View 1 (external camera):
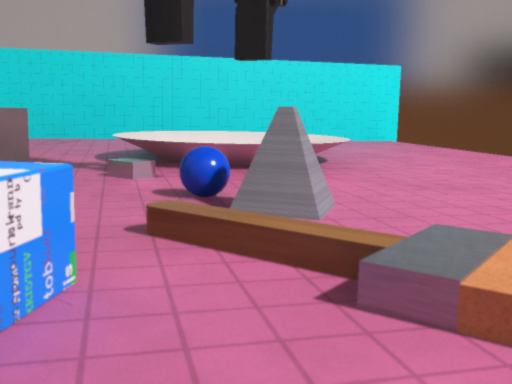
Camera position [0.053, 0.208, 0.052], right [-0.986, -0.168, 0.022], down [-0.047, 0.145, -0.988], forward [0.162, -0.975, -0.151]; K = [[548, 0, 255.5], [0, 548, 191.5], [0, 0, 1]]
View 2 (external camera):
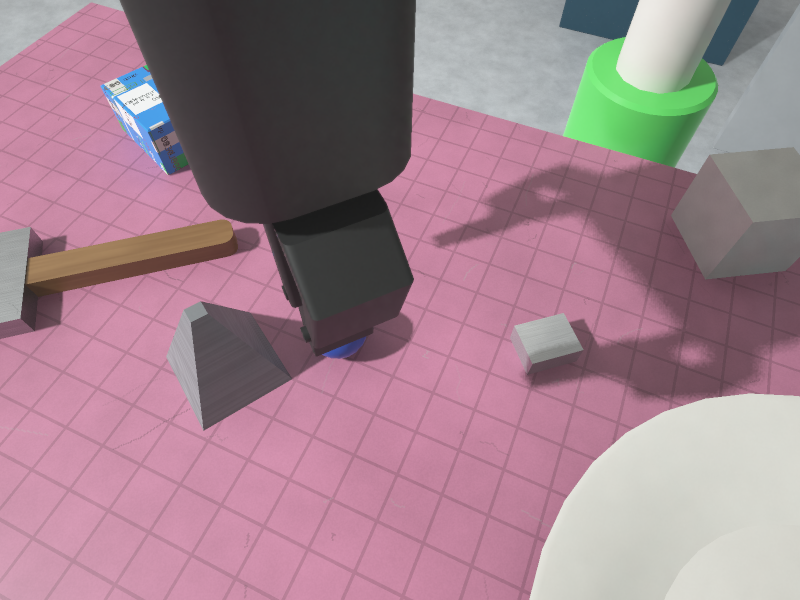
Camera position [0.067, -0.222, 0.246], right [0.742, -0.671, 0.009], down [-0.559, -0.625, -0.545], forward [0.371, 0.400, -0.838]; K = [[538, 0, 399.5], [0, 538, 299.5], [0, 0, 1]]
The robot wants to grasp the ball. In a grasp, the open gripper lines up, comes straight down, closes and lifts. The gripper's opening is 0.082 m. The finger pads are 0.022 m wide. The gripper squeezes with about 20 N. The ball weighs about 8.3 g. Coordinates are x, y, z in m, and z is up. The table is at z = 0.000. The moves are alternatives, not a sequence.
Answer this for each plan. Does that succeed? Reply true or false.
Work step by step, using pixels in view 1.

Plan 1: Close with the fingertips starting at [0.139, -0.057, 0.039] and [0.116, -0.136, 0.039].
Open fingertips: [174, 132] and [248, 128]
Their height above the table: 0.039 m
Way in: clear.
Between the pads: nothing. They close 0.010 m short of it.
Answer: false

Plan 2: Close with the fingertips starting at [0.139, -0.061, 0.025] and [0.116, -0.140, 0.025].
Open fingertips: [178, 160] and [249, 151]
Their height above the table: 0.025 m
Way in: clear.
The fingers overlap it by 0.005 m from their tips.
They meet a corner or a slope.
That's too steep for friction to hold.
Answer: false
